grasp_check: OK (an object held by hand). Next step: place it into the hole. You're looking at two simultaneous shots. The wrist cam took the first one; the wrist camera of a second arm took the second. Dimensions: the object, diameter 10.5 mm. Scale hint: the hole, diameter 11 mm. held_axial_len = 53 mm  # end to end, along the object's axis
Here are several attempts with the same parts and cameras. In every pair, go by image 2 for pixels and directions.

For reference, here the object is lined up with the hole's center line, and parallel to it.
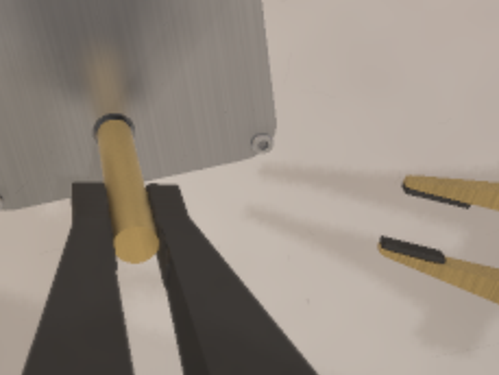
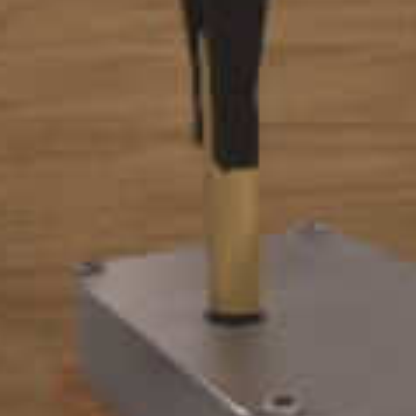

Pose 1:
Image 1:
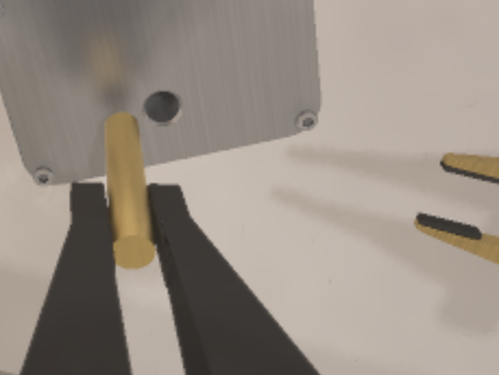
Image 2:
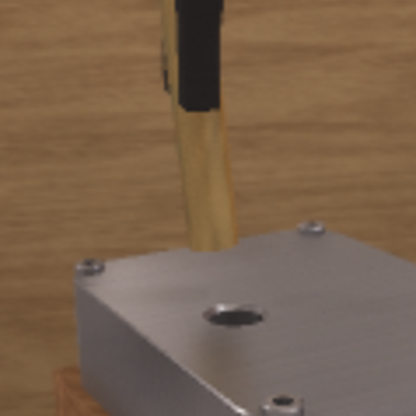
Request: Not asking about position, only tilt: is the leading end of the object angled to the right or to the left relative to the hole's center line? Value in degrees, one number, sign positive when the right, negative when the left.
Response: 5
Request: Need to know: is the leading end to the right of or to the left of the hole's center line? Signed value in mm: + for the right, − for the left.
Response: -4.0
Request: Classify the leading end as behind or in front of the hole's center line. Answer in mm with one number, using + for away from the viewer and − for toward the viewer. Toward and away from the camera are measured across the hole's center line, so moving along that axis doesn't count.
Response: 13.4
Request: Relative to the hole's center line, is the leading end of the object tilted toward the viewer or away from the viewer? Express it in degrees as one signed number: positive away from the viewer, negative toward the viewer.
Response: -1
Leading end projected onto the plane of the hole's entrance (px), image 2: [215, 293]

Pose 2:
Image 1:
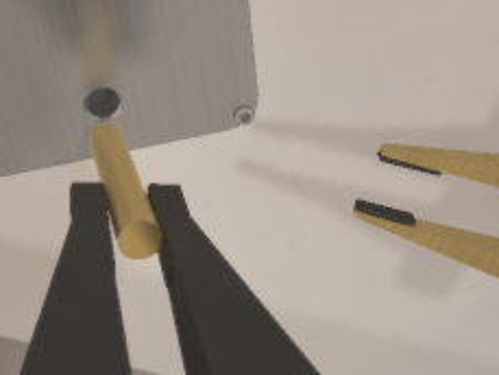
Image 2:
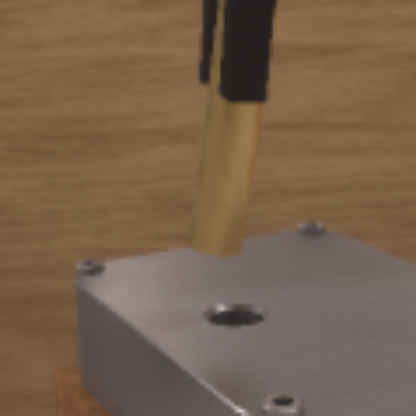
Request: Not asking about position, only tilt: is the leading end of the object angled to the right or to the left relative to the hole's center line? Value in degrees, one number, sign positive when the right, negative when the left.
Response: -9
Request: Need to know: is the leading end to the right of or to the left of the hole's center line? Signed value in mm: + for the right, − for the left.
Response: -3.6
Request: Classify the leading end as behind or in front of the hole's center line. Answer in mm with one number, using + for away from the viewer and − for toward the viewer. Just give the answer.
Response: -0.9
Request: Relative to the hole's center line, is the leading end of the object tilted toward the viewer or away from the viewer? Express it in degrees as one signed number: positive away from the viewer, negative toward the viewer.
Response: 2
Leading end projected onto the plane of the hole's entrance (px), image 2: [217, 316]

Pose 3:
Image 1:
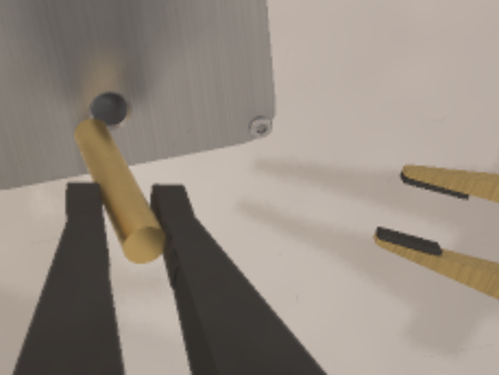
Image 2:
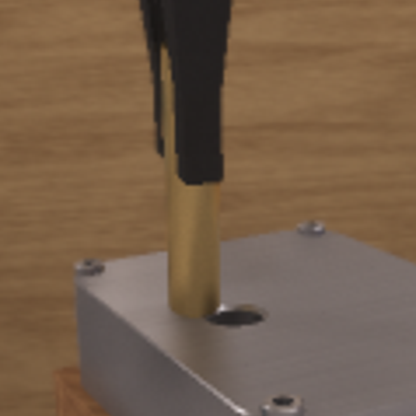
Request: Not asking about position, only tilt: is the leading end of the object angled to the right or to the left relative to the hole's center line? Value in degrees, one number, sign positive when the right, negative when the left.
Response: -1
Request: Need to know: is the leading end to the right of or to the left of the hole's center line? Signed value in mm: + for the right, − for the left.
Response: -8.1
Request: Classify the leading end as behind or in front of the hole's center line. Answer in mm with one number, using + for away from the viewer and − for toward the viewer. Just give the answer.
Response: 3.7
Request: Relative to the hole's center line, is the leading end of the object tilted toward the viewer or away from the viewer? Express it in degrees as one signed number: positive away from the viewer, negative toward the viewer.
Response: 10
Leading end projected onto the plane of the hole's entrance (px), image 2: [194, 309]

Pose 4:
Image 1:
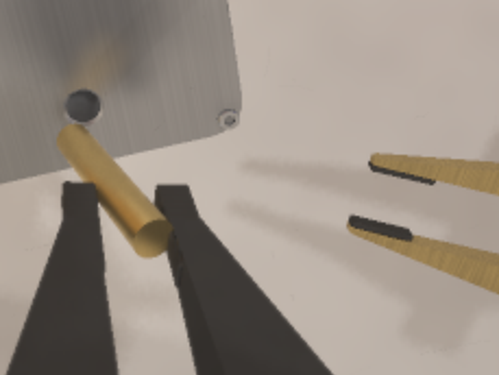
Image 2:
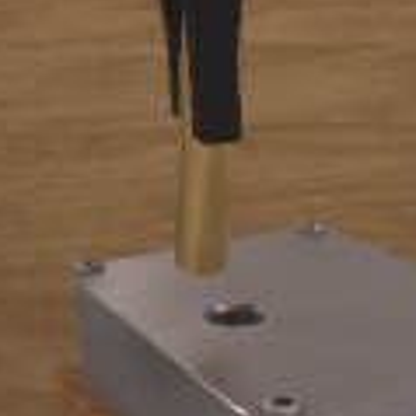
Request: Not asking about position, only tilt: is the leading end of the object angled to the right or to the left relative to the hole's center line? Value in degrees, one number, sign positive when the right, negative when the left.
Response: -4
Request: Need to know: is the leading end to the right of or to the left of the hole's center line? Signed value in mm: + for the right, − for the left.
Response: -6.3
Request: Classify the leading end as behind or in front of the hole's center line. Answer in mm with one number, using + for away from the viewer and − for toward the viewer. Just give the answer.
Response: 2.3
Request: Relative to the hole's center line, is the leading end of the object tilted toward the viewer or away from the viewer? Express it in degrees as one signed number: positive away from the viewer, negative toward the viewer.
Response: 18
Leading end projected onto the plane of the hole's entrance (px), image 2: [203, 311]
